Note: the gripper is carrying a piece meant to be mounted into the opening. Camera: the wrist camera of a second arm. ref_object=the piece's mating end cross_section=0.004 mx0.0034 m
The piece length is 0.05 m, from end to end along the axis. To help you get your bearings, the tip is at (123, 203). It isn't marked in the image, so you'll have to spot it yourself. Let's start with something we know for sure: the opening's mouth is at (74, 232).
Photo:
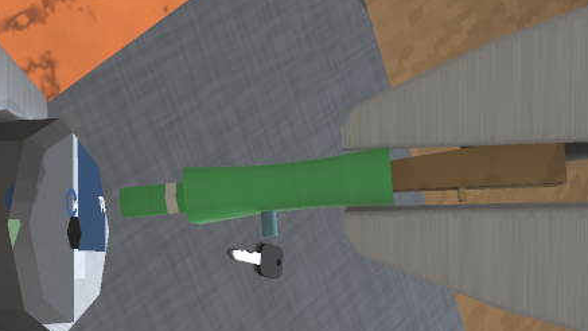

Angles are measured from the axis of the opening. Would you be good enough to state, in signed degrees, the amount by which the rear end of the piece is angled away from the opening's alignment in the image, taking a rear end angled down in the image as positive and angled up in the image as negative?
-4°

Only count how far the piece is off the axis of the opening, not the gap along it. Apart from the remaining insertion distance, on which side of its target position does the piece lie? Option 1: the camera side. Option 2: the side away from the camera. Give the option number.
1

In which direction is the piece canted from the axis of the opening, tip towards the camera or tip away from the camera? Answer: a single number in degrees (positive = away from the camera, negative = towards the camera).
-5

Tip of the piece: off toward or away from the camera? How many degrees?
Toward, 5°
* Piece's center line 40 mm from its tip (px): (467, 169)
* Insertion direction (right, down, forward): [-0.96, 0.00, 0.26]
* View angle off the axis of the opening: 66°
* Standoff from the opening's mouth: 9.0 mm
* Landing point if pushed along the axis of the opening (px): (53, 205)
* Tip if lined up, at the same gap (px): (141, 231)
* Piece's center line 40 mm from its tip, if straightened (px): (470, 195)
